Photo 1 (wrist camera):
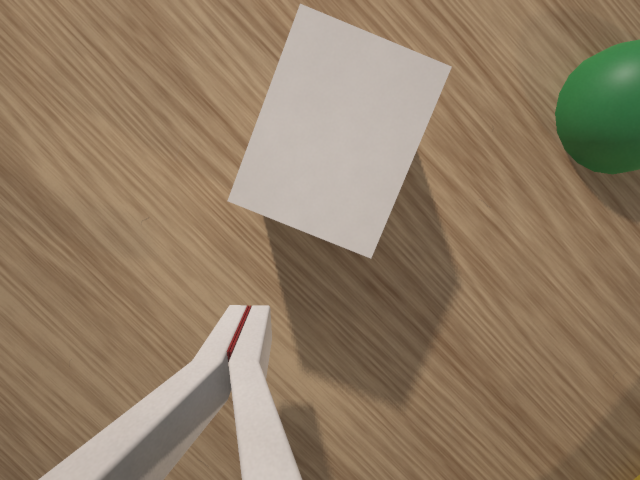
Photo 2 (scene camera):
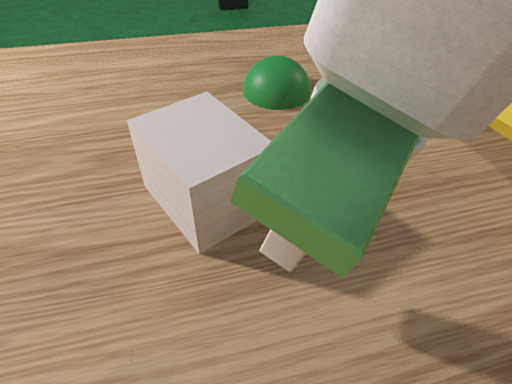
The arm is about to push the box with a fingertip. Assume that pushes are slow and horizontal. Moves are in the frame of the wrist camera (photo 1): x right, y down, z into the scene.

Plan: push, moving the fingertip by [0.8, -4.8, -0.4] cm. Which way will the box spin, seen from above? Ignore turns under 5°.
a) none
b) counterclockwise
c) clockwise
c

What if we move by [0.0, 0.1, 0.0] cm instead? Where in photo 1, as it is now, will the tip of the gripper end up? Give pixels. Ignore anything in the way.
[250, 325]
